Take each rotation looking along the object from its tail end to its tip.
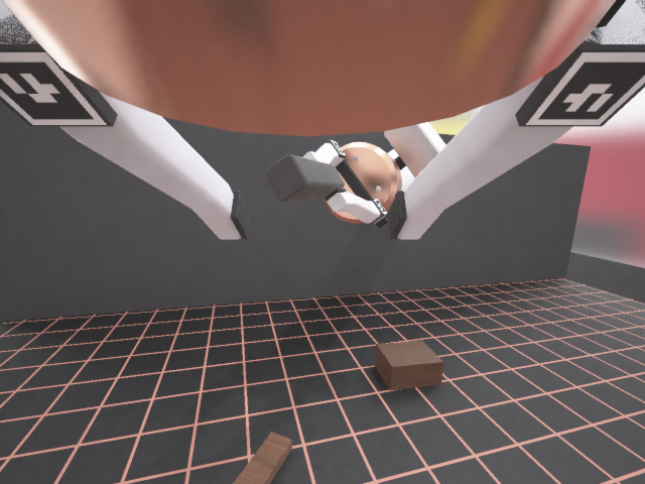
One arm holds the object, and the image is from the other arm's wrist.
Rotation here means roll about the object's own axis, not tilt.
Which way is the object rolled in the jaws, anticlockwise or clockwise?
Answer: Anticlockwise
